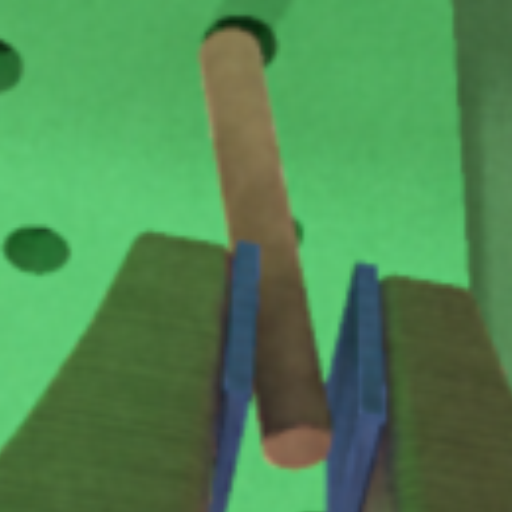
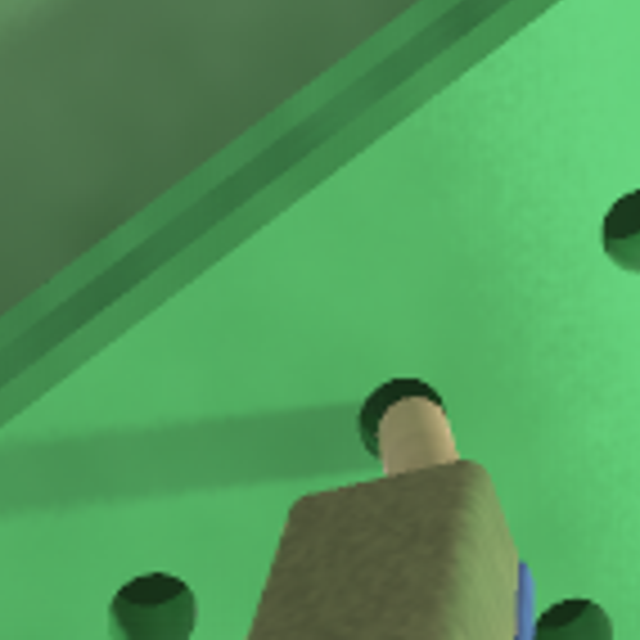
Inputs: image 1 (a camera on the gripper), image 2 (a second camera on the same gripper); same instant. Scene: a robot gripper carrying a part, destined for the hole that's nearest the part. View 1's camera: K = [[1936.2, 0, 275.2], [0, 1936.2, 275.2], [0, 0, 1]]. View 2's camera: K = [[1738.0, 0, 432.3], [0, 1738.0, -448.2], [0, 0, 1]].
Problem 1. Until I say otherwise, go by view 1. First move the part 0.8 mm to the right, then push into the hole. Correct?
Not yet. Swing the part's rear end 8.5° to the left, pivoting on its tip. Then make that move, and slide it straight in.
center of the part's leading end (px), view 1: (228, 51)
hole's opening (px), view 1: (240, 45)
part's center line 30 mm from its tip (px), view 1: (283, 357)
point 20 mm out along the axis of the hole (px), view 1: (230, 231)
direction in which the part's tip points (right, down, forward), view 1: [-0.13, -0.71, 0.69]
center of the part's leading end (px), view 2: (412, 432)
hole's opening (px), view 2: (402, 420)
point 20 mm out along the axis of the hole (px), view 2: (459, 636)
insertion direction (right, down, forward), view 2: [-0.16, -0.06, 0.98]
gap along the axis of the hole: 0.4 mm
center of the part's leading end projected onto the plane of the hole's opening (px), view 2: (411, 428)
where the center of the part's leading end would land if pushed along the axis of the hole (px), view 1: (229, 47)
